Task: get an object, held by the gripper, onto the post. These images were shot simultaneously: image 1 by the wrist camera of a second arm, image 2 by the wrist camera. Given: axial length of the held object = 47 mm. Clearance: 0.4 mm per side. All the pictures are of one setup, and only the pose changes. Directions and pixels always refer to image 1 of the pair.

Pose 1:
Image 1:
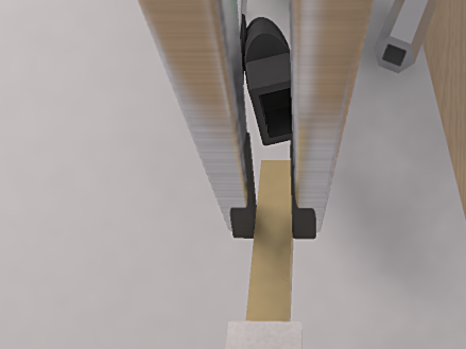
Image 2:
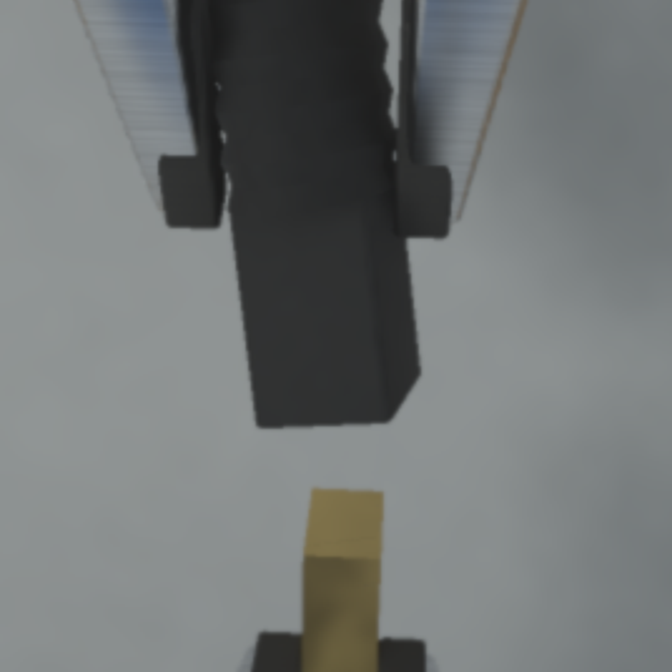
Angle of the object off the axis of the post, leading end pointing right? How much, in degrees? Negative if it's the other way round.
7
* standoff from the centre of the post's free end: 21.1 mm

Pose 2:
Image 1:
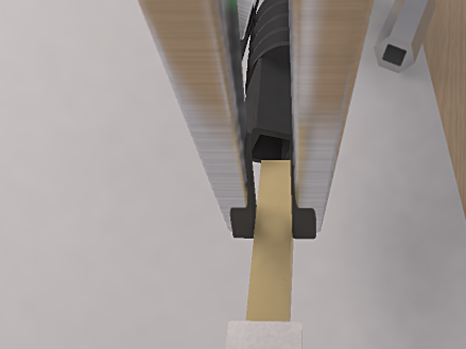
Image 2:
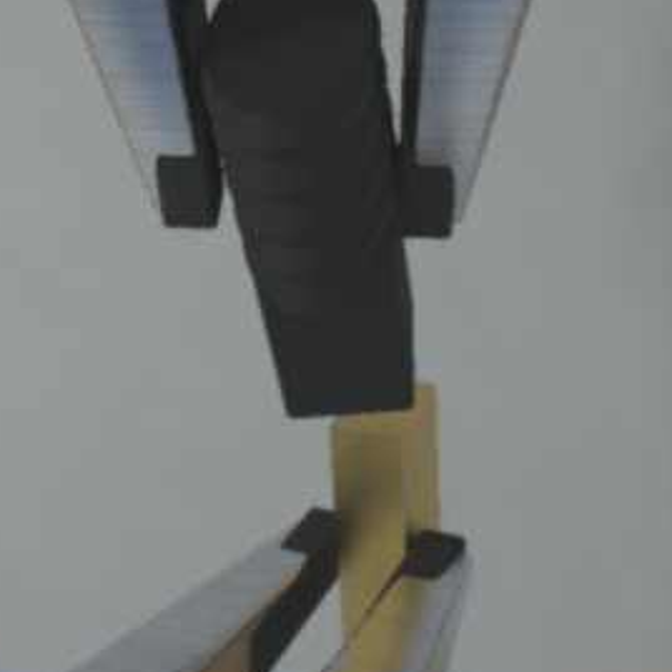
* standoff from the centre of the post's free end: 8.2 mm

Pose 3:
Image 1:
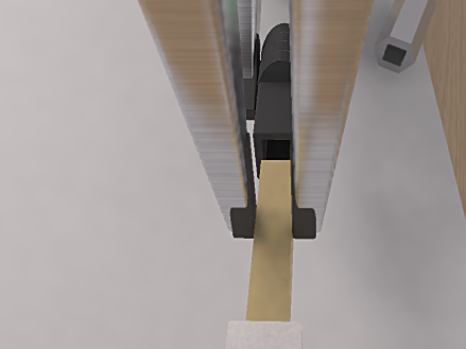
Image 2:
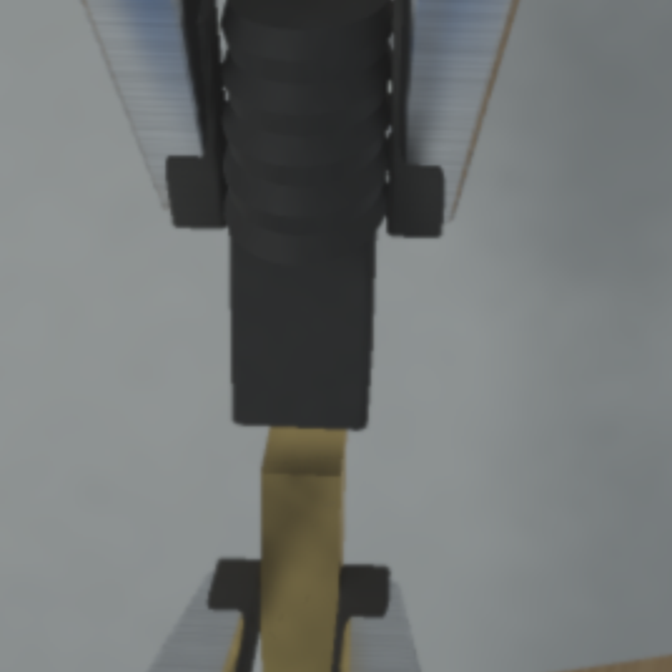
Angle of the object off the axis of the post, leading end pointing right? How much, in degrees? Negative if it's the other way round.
0
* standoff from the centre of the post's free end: 8.0 mm

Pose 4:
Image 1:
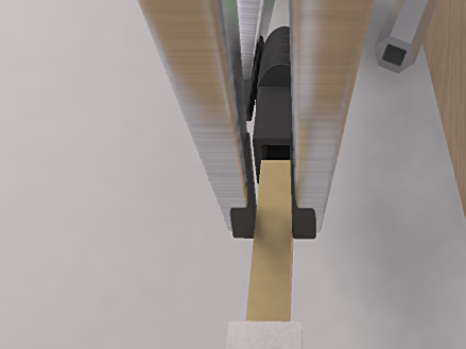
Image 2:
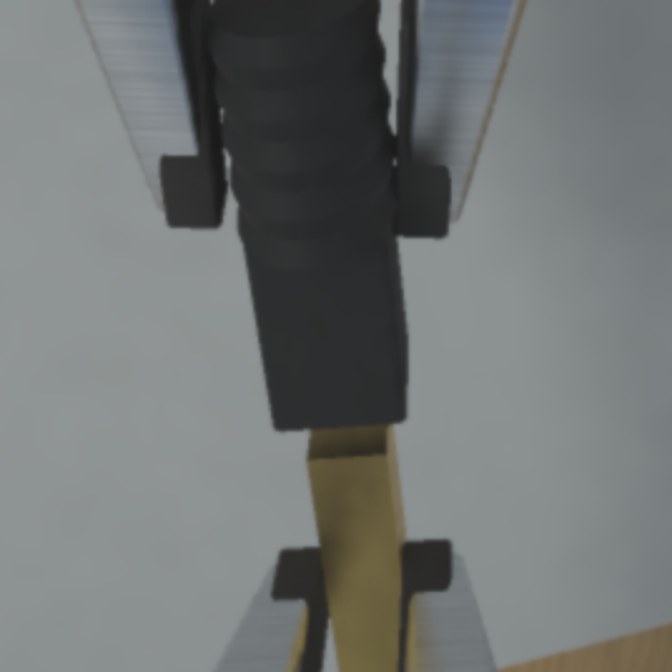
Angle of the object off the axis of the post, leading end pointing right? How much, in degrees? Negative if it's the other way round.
0
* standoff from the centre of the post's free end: 5.8 mm
